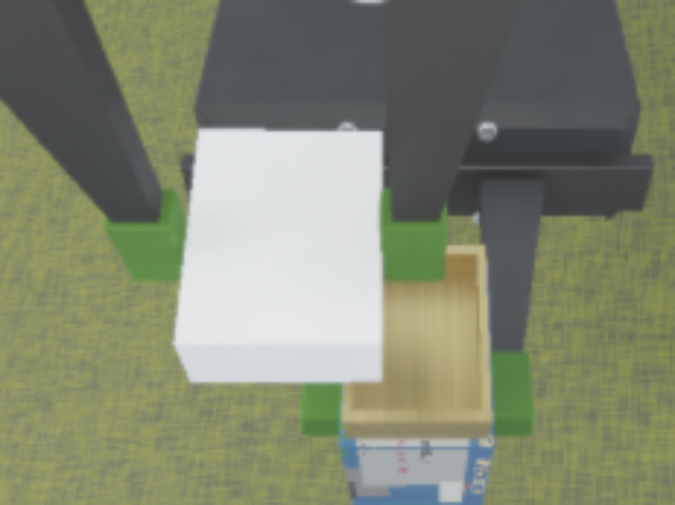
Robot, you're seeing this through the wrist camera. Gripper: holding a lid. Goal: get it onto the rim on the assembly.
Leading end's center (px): [292, 275]
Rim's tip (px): [417, 329]
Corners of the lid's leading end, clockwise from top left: [212, 180], [381, 181], [381, 382], [191, 383]
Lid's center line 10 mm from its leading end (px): [287, 244]
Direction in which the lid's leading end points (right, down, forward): [-0.04, 0.48, 0.87]
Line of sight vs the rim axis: 26°
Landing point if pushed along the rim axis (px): [297, 298]
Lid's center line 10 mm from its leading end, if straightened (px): [285, 245]
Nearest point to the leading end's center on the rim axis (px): [416, 307]
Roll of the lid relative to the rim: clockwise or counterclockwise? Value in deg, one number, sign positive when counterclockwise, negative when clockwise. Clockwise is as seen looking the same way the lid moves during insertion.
1
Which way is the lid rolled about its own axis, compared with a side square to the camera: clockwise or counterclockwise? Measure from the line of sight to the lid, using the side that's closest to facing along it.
Clockwise
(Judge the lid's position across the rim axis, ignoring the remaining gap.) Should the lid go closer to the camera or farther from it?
Closer
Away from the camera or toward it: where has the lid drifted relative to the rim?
Away from it
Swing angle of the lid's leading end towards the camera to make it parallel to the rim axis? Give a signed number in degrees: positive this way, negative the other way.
-1
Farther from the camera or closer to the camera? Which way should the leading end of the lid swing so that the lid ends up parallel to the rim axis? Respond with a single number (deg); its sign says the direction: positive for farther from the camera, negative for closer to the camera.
1
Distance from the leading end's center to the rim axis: 22 mm
